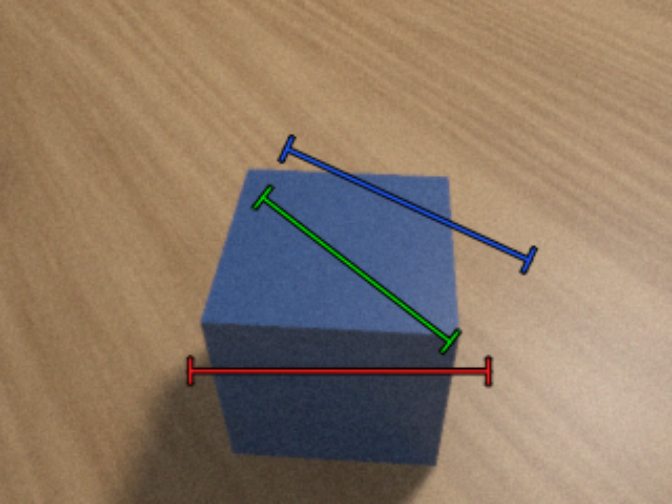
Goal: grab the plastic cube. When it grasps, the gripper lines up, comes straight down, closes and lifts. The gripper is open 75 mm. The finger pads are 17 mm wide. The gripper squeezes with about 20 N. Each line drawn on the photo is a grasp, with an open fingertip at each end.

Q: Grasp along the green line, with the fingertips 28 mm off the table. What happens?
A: A finger hits the plastic cube on the way in.
